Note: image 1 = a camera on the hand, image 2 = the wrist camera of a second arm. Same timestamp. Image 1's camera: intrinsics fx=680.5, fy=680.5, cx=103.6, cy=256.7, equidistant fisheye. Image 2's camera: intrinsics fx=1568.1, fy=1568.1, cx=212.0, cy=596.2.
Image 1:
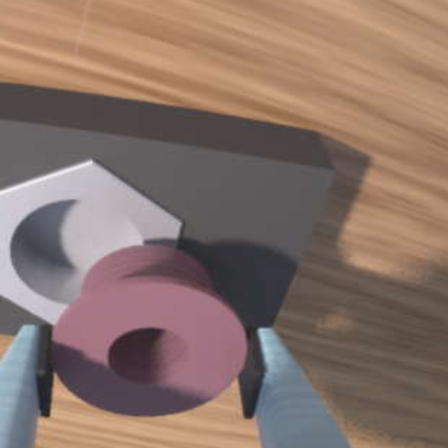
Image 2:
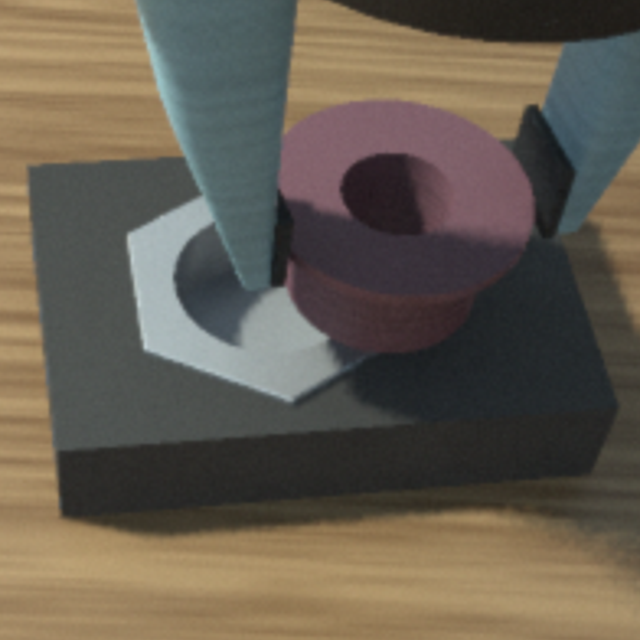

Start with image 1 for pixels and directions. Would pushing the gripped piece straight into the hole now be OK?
Not yet. Shift the gripped piece 17 mm left and 8 mm toward the camera. Then slide it straight in.
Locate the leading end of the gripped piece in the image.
(146, 297)
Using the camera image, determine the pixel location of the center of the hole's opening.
(77, 255)
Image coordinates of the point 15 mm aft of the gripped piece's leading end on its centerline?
(148, 342)
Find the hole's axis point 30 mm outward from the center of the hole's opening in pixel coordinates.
(69, 349)
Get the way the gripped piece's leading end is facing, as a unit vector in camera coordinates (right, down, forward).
[0.02, -0.63, 0.78]
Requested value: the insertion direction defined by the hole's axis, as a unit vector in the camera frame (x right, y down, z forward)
[0.02, -0.63, 0.78]
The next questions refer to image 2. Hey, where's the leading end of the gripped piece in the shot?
(380, 279)
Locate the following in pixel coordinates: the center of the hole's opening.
(267, 280)
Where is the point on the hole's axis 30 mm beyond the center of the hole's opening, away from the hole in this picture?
(284, 143)
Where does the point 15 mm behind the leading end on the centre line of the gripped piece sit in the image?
(393, 213)
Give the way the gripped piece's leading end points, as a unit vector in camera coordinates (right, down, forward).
[-0.05, 0.53, 0.85]
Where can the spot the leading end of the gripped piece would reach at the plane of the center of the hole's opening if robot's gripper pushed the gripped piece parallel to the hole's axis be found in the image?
(375, 299)
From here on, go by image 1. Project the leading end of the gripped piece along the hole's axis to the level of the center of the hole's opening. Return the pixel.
(146, 283)
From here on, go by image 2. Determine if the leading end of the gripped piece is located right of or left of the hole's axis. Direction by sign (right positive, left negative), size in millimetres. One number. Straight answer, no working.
18
